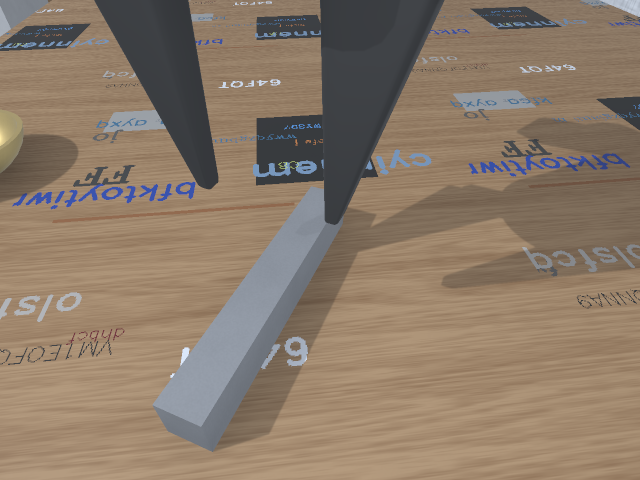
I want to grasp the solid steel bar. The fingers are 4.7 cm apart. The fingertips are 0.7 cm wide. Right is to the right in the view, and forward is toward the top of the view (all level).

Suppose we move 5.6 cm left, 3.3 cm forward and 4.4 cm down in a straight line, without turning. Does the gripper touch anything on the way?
No.
